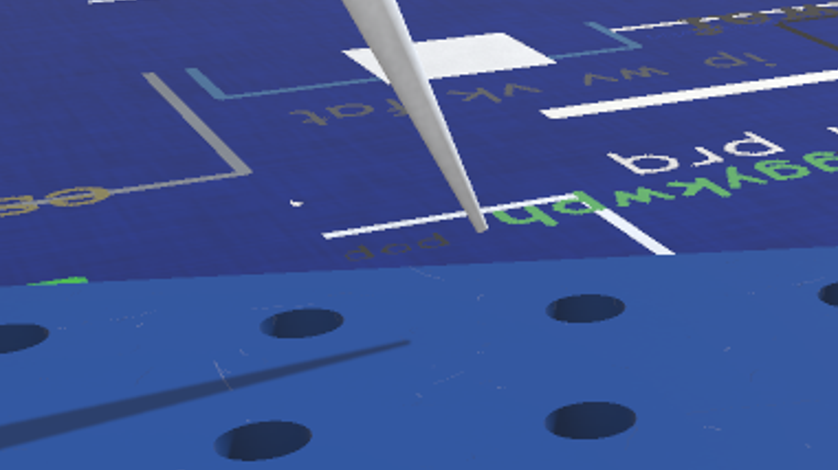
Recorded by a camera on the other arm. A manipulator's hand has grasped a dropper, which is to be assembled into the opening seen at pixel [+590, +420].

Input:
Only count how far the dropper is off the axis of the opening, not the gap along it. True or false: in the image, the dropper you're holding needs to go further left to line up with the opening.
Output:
False

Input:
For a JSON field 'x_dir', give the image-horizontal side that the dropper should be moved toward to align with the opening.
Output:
right

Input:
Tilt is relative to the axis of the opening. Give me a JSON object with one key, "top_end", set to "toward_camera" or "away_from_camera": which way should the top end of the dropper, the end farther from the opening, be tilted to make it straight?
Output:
{"top_end": "toward_camera"}

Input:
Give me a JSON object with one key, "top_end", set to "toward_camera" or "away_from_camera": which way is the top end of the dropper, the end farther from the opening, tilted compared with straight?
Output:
{"top_end": "away_from_camera"}

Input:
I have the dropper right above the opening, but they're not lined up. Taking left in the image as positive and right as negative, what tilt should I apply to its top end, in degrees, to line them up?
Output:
-20°

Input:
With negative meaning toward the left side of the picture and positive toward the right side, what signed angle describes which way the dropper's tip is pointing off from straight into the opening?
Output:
+20°

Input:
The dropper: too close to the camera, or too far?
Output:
Too far

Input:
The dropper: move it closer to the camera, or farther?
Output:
Closer

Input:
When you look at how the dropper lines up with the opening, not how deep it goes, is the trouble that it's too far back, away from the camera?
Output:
Yes
